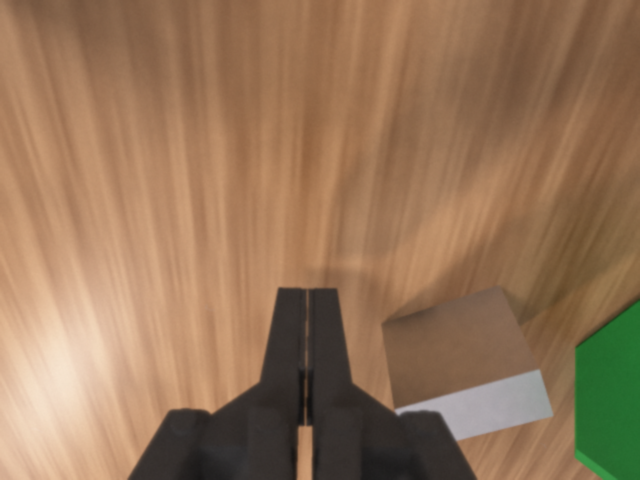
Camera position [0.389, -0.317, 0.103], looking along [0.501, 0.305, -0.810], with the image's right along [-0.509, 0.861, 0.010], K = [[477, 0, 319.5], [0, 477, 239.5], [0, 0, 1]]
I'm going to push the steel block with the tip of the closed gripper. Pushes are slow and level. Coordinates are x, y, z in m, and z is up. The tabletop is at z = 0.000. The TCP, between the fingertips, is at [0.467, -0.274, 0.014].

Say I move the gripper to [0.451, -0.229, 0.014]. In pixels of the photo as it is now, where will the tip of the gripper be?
[480, 338]

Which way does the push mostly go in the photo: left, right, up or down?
right

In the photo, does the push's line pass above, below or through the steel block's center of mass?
Above it

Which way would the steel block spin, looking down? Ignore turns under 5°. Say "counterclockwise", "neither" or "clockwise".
clockwise
